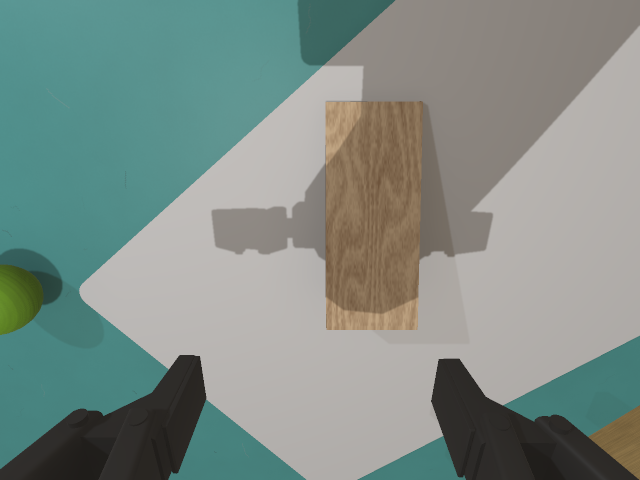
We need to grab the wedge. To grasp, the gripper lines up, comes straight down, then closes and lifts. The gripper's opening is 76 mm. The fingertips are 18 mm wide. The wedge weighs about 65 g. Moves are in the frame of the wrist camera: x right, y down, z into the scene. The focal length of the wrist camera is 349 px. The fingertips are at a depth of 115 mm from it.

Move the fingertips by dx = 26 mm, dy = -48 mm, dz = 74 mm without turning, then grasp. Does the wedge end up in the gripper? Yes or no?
Yes
